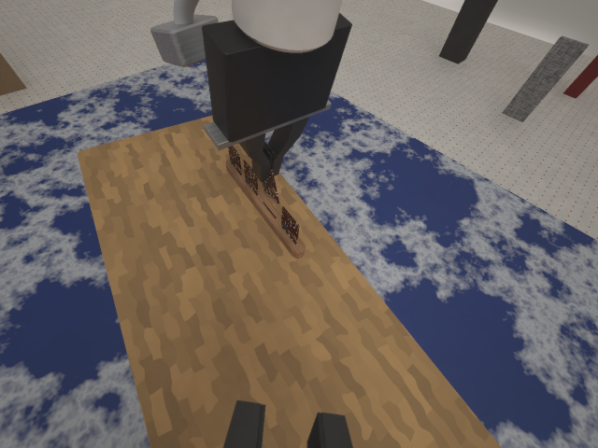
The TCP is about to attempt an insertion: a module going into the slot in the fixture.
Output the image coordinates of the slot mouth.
[269, 209]
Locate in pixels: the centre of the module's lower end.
[271, 198]
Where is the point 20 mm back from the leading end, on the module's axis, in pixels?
[268, 181]
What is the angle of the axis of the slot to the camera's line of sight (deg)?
39 degrees
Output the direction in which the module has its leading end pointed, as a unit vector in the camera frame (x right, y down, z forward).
[0.14, 0.75, 0.65]
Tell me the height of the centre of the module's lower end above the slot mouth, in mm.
19 mm
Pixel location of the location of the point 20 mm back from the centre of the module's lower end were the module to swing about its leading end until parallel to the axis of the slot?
[271, 184]
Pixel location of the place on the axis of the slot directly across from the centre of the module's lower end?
[269, 198]
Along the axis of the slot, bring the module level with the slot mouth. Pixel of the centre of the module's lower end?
[271, 210]
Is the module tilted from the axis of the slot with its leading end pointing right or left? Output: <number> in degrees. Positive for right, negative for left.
+11
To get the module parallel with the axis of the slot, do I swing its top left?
no
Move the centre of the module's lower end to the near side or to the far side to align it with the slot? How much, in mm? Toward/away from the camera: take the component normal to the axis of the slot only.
0 mm
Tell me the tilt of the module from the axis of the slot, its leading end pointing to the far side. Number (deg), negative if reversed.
-15
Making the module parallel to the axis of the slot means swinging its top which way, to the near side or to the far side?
near side
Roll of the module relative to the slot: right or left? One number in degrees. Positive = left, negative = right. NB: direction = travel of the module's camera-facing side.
-1
